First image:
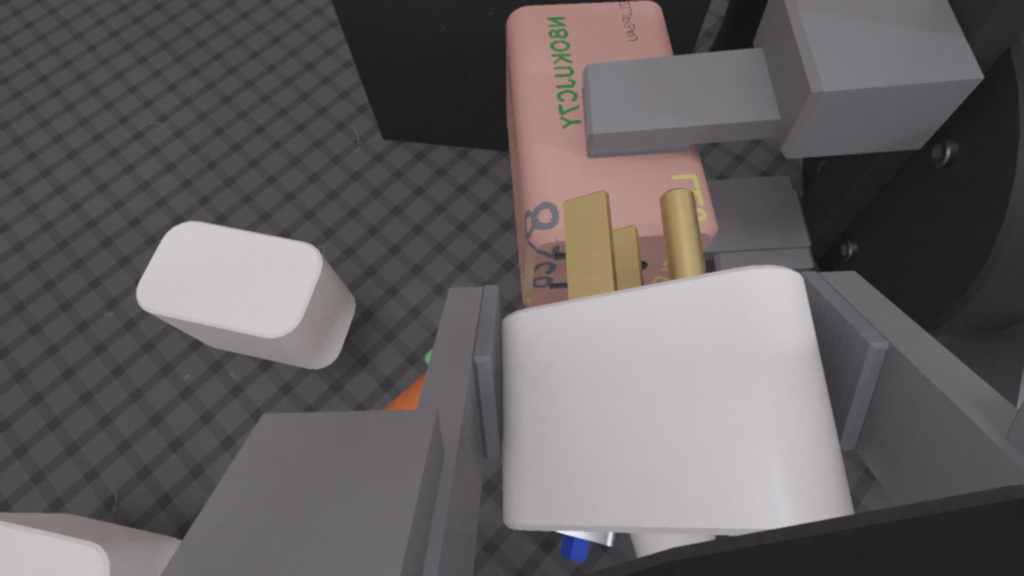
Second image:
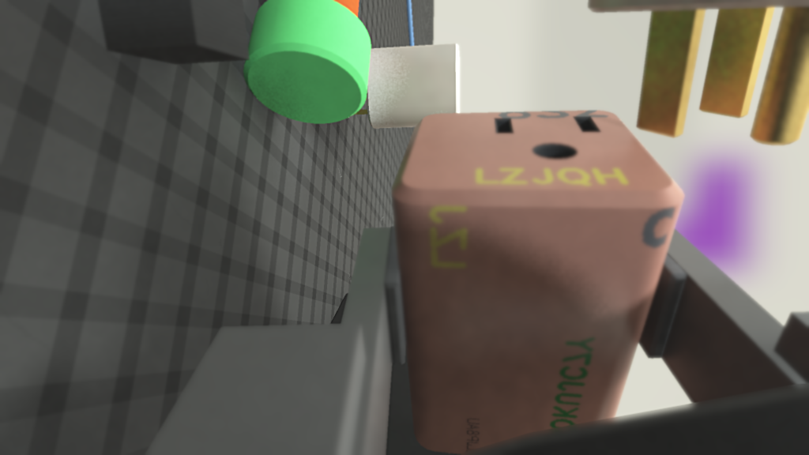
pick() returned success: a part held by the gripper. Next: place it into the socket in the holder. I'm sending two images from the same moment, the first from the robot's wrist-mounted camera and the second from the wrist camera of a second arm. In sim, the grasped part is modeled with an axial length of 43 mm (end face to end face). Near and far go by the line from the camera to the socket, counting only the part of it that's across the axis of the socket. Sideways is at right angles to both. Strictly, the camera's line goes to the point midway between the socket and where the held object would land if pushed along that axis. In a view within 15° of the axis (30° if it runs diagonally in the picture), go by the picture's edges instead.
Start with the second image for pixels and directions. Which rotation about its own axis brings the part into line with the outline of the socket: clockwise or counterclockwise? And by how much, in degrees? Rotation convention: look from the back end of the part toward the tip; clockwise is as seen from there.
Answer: 31 deg clockwise
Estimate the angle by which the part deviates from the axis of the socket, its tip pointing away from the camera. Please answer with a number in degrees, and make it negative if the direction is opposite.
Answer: -1
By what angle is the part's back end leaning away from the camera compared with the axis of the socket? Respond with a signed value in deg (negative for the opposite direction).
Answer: 1
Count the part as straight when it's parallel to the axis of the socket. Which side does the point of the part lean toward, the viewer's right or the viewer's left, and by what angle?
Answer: The viewer's right, 5°
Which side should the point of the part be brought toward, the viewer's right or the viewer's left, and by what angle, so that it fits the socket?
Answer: The viewer's left, 5°
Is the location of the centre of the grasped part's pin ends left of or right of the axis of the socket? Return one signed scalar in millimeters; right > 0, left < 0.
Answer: 22.1
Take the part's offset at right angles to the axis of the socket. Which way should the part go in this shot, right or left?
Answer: It should go left.
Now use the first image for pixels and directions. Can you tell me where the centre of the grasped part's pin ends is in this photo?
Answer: (635, 205)
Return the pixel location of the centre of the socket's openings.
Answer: (599, 269)
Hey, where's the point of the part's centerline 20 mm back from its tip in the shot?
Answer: (650, 339)
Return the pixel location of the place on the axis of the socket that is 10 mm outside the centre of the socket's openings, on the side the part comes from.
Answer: (607, 320)
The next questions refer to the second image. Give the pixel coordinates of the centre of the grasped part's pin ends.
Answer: (725, 130)
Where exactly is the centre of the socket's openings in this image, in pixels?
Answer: (548, 136)
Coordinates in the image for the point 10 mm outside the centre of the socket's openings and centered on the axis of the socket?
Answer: (556, 65)
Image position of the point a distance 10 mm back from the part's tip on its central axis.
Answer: (743, 52)
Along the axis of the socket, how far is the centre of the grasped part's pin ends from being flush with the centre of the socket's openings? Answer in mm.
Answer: 0.9 mm
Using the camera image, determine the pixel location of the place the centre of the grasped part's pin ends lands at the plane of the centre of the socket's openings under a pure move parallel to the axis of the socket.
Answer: (723, 137)
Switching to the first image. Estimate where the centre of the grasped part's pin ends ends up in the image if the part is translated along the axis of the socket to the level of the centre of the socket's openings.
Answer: (634, 200)
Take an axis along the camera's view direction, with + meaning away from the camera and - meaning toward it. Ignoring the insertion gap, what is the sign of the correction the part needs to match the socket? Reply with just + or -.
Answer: +
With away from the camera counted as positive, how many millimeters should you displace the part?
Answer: 21.9 mm
